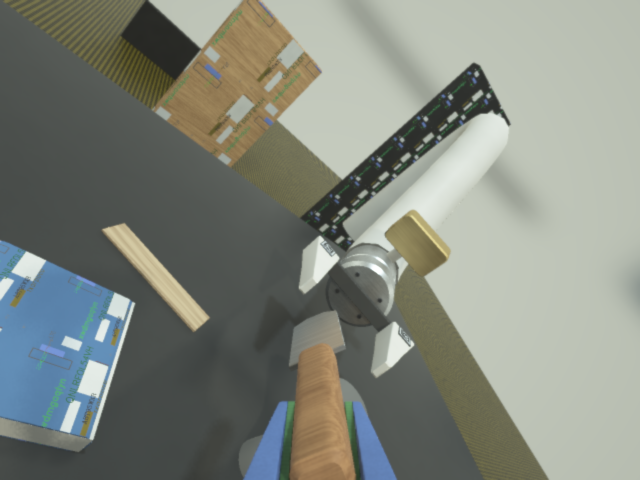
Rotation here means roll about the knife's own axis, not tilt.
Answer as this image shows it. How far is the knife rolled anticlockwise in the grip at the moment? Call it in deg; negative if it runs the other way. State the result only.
23
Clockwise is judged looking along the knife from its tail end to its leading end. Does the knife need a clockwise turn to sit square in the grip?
Yes
